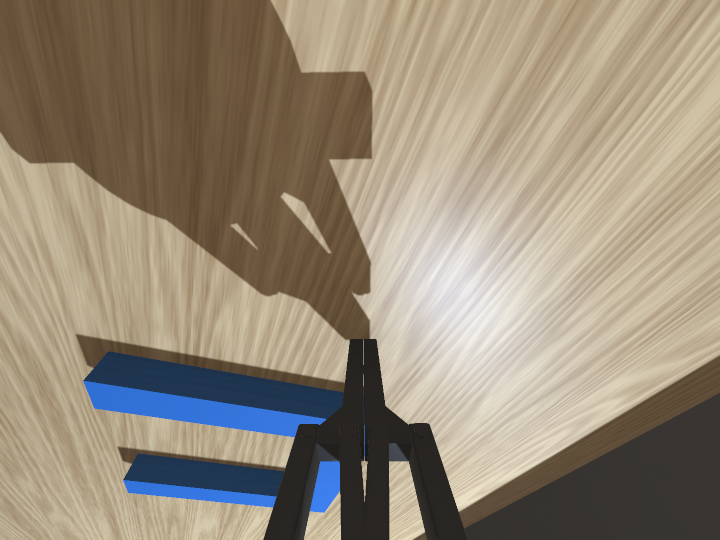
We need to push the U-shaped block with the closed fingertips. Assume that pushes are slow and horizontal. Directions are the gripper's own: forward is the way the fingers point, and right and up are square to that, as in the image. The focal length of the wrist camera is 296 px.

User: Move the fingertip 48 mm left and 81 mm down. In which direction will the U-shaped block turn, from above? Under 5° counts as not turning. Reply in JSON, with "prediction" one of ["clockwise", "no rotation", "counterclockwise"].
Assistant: {"prediction": "no rotation"}
